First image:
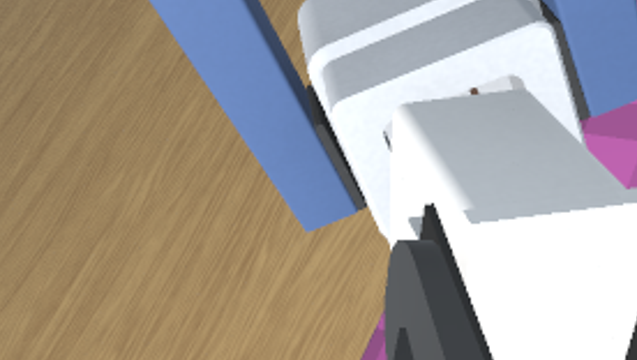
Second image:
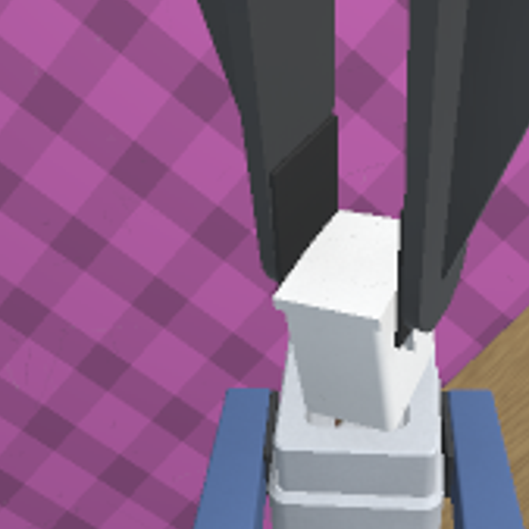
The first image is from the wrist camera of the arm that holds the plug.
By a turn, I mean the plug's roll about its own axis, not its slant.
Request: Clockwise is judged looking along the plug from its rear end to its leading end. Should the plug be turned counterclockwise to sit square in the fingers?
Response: no
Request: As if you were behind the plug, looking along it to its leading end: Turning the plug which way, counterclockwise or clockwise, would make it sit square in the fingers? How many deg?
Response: clockwise, 4°
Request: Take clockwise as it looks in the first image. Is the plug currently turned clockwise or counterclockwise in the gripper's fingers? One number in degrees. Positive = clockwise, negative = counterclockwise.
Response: -4
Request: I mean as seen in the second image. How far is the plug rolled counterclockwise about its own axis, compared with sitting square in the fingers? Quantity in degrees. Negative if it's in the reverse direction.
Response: 4
